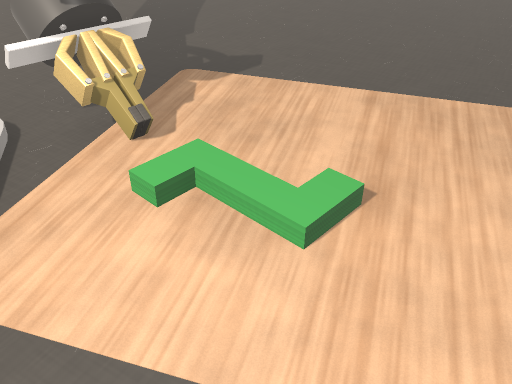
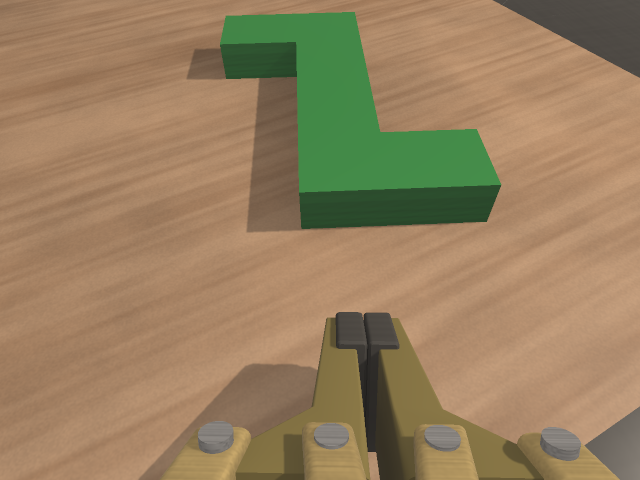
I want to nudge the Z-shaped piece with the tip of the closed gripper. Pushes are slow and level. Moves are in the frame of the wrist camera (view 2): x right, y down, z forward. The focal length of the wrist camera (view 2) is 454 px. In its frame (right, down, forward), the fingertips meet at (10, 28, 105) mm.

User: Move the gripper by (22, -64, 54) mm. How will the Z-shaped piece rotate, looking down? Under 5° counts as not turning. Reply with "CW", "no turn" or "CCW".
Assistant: CCW

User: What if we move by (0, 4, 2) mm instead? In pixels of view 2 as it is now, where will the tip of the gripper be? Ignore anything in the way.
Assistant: (360, 374)

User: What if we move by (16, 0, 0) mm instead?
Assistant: (432, 362)
